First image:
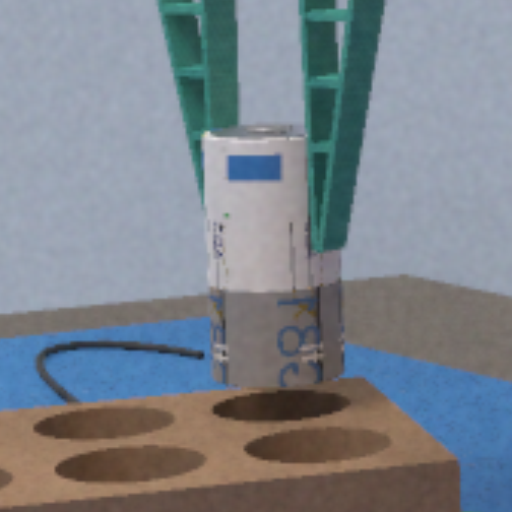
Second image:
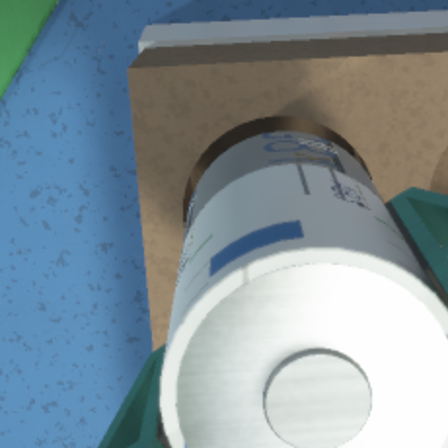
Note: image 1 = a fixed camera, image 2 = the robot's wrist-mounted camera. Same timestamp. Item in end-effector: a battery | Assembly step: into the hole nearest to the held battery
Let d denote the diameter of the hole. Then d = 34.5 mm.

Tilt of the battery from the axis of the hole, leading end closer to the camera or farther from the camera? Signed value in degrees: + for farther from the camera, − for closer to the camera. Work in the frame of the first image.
0
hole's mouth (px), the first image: (280, 405)
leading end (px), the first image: (278, 374)
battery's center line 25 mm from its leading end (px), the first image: (274, 275)
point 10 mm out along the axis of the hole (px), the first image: (279, 366)
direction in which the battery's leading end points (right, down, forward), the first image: [0.03, 1.00, 0.09]
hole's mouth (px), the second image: (280, 211)
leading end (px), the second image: (285, 226)
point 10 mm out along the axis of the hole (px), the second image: (283, 228)
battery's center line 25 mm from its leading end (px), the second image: (294, 277)
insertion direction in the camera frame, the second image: [-0.06, -0.27, 0.96]
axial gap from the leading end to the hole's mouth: 8.0 mm
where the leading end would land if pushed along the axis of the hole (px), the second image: (282, 213)
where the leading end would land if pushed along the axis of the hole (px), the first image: (280, 406)
